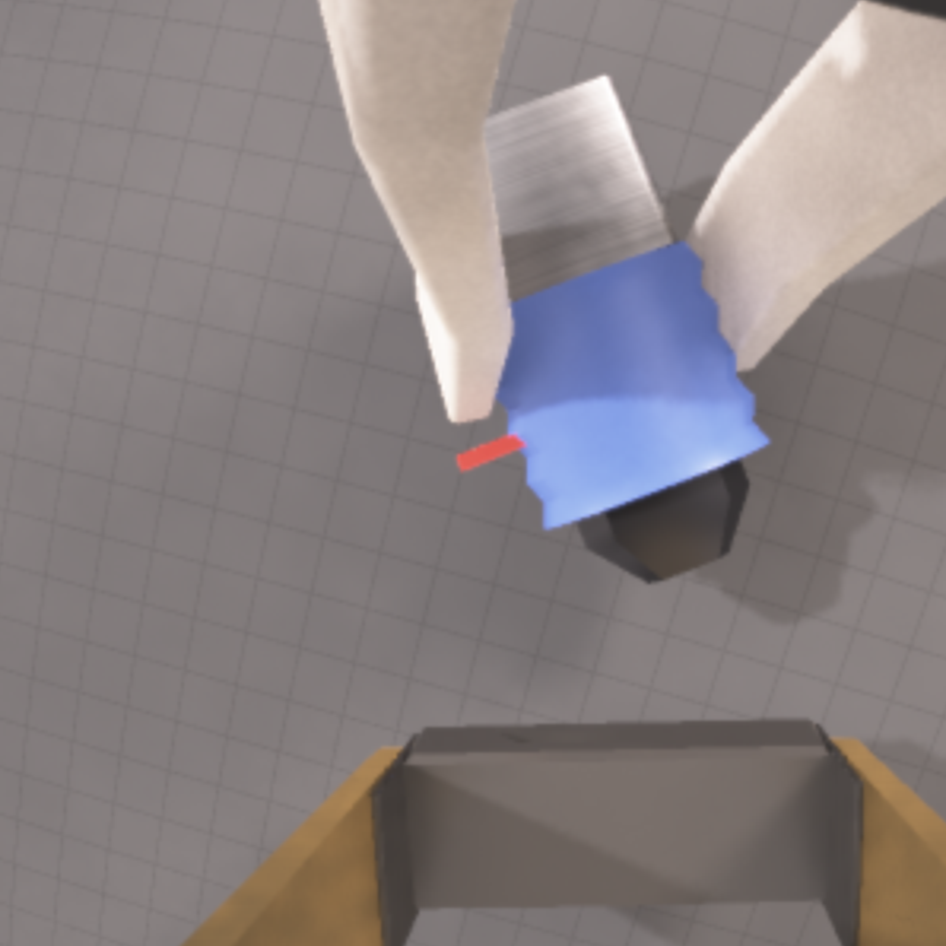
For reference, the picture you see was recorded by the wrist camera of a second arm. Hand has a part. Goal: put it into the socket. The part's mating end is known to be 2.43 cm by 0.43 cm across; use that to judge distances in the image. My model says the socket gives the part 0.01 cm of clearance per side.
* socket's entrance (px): (585, 736)
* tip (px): (690, 568)
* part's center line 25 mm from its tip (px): (625, 397)
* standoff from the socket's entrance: 21 mm
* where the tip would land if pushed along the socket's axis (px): (691, 717)
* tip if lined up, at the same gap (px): (580, 581)

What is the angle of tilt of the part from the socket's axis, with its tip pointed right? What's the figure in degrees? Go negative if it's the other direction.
+20

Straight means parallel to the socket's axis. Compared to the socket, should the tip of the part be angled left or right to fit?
Left.

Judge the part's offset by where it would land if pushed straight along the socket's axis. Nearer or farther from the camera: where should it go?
nearer

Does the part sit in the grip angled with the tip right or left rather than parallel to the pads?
right

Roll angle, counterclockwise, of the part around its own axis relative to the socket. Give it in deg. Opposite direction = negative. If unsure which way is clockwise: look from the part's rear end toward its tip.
+6

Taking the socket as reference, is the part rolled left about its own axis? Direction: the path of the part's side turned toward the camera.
no

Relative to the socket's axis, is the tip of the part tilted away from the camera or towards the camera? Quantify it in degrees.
0°
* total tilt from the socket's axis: 20°
